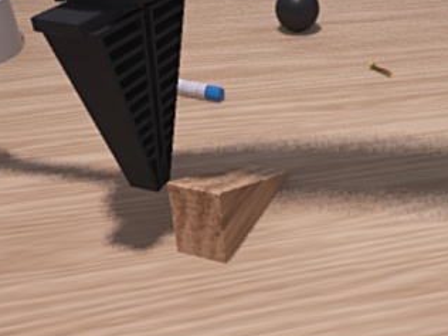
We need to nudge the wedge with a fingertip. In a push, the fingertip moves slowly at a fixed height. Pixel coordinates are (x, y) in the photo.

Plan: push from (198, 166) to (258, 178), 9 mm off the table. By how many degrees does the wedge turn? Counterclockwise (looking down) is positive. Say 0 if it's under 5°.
-29
